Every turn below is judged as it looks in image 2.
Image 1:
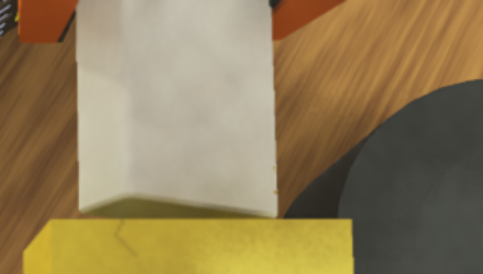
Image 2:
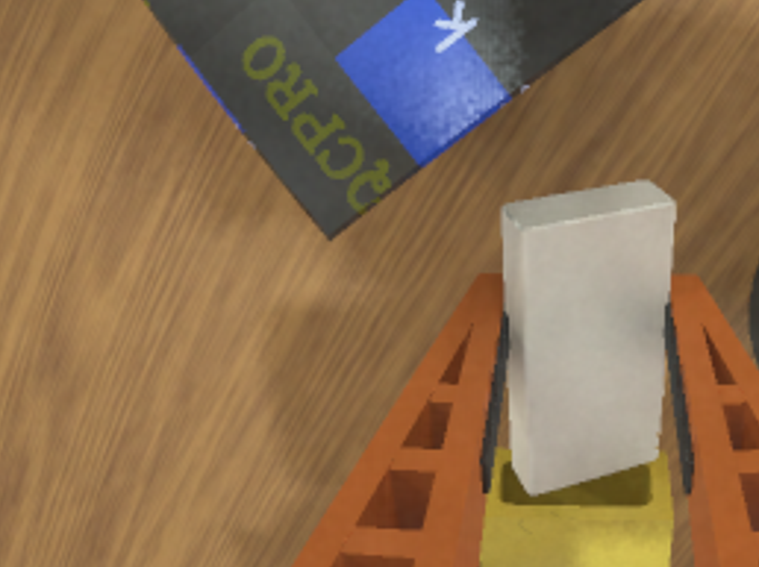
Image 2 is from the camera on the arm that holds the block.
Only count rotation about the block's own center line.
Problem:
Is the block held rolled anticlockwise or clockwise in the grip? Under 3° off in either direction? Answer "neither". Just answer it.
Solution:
Anticlockwise

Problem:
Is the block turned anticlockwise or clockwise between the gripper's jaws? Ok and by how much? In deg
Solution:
25° anticlockwise
